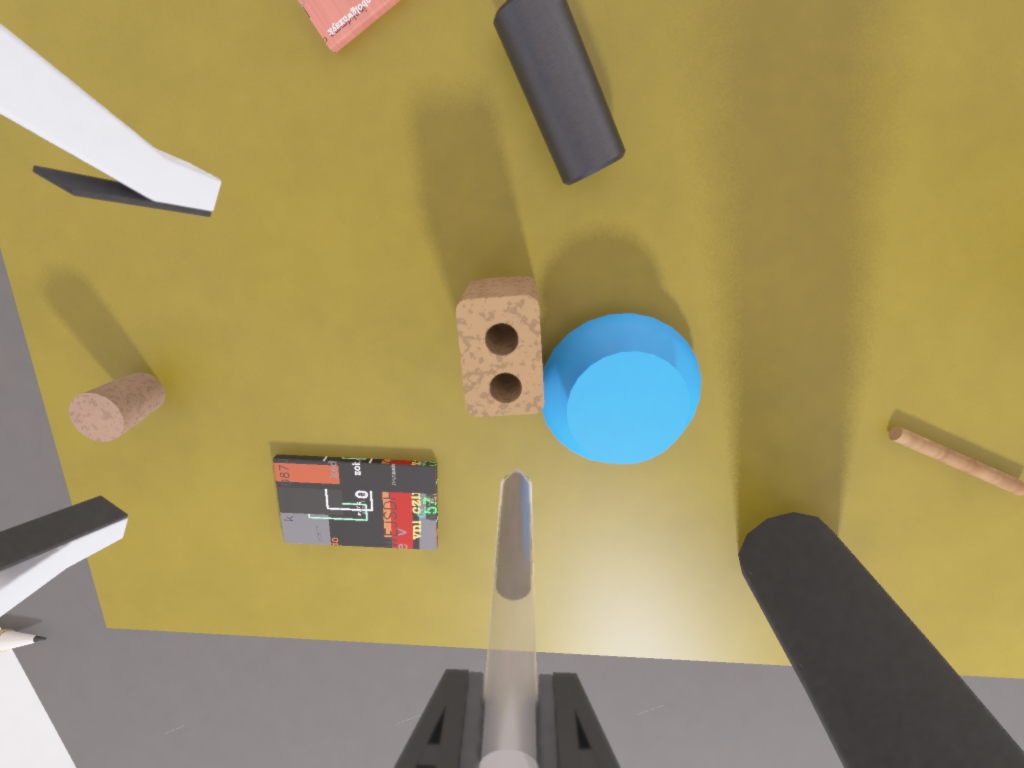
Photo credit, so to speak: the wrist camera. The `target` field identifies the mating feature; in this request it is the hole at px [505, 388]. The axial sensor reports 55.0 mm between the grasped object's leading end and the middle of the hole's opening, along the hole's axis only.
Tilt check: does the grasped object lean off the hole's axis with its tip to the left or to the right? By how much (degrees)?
0 degrees
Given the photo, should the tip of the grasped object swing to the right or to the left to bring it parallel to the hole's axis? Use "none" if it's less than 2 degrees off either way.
none
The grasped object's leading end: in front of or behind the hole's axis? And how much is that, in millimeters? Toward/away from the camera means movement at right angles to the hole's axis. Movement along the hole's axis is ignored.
6.7 mm behind
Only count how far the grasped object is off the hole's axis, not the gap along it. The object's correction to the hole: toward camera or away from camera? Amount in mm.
Toward camera, 6.7 mm.
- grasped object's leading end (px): (516, 471)
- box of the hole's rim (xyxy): [489, 372, 521, 403]
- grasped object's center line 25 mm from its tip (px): (515, 519)
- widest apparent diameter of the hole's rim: 33 px
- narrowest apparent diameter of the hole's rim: 30 px
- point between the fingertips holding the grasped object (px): (510, 697)
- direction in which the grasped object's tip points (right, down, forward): [0.02, -0.35, 0.94]
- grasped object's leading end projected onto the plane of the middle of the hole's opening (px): (518, 403)
